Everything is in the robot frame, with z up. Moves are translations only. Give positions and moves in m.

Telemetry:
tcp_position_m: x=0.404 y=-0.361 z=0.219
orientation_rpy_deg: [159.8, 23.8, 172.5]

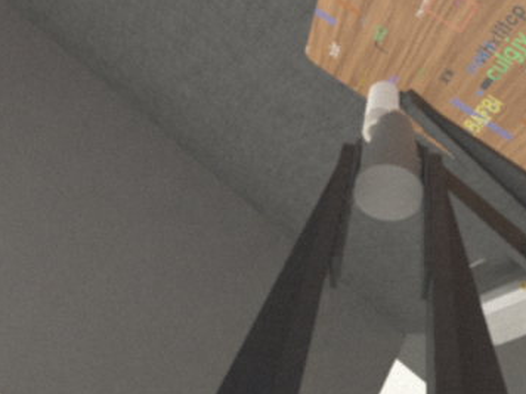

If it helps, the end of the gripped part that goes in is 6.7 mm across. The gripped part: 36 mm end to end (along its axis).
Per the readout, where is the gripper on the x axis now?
0.404 m
